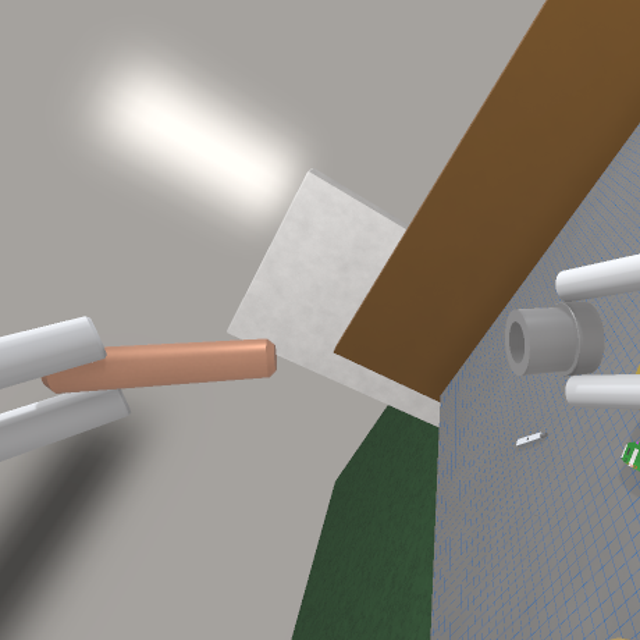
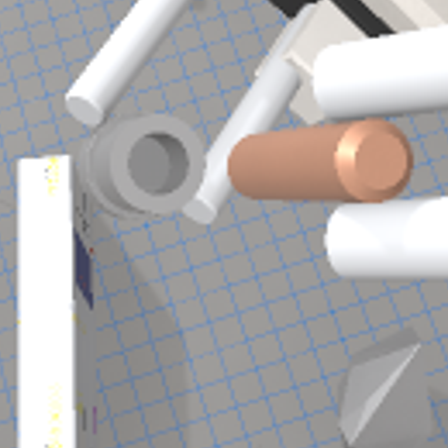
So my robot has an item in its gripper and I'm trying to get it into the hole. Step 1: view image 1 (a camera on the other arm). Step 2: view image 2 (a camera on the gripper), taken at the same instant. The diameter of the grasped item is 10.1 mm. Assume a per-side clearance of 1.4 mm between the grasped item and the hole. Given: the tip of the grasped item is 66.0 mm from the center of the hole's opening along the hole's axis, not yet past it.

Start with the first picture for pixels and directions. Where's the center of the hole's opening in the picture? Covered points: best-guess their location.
[516, 342]
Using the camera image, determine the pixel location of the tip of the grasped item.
[275, 357]
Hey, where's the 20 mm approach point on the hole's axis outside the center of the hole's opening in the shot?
[452, 347]
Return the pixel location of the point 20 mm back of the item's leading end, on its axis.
[185, 363]
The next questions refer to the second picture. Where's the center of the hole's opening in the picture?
[158, 163]
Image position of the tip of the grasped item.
[255, 166]
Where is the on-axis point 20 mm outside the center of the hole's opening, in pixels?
[187, 160]
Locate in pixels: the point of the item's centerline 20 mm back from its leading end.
[301, 164]
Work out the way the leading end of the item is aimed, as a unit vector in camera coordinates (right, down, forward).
[-0.32, 0.00, 0.95]
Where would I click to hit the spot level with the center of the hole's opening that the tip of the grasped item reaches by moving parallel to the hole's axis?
[144, 175]
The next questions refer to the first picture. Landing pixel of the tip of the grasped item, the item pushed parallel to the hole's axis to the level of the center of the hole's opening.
[512, 340]
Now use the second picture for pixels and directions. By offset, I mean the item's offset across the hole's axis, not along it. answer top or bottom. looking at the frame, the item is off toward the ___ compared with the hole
bottom
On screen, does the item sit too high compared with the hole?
No
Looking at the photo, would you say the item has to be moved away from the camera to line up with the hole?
Yes
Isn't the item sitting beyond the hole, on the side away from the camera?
No
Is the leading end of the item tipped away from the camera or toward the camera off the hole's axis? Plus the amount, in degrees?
Away, 1°
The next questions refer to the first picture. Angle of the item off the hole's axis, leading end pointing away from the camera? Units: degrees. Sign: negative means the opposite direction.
-1
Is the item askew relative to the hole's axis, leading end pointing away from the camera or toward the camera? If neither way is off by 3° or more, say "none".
none
